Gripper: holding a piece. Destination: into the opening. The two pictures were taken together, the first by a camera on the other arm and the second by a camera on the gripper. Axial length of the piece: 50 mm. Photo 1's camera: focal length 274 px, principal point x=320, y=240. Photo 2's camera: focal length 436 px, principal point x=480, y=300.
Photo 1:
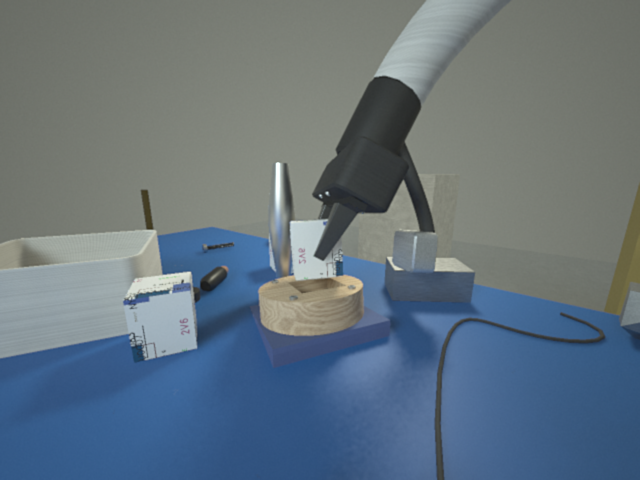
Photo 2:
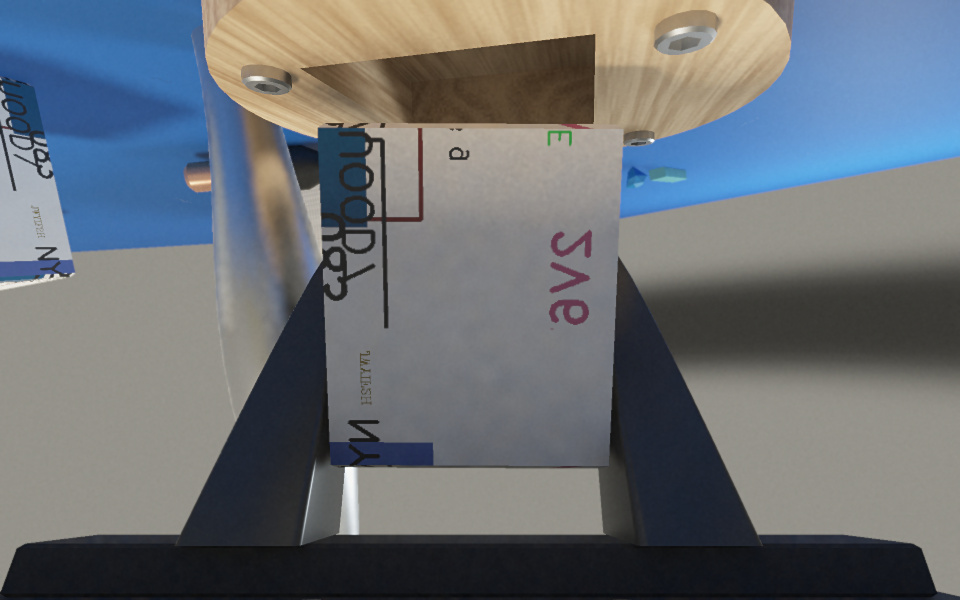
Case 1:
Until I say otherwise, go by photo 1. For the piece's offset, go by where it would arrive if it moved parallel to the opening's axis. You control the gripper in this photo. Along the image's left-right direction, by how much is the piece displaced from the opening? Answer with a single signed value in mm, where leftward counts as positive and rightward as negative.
-1 mm
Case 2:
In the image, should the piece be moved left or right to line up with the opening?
Left
